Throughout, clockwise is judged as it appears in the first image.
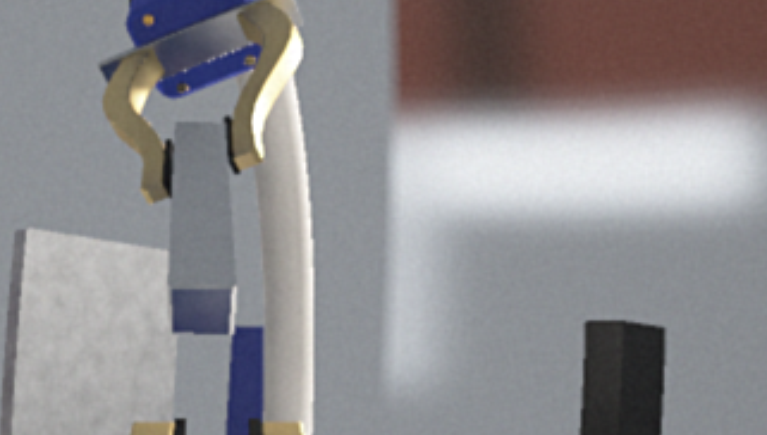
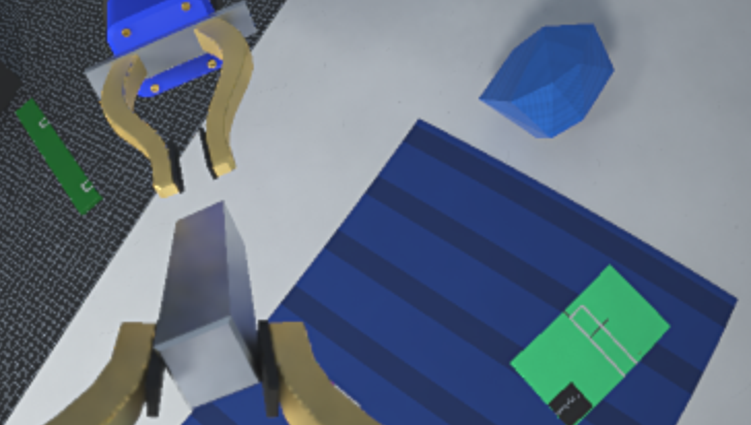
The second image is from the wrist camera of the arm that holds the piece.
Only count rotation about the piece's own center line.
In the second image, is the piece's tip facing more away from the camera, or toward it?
Away

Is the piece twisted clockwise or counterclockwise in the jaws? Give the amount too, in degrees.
25 deg clockwise

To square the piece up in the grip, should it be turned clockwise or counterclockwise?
Counterclockwise
